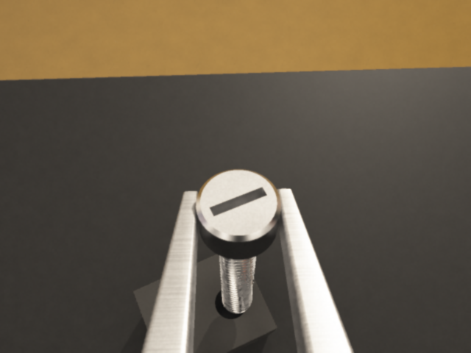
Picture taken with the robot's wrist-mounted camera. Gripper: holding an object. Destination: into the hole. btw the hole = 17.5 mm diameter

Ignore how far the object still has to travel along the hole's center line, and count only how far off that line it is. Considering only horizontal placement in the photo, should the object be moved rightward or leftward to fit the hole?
It should be moved leftward.
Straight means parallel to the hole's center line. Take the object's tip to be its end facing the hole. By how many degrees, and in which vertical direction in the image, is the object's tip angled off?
12.3° down
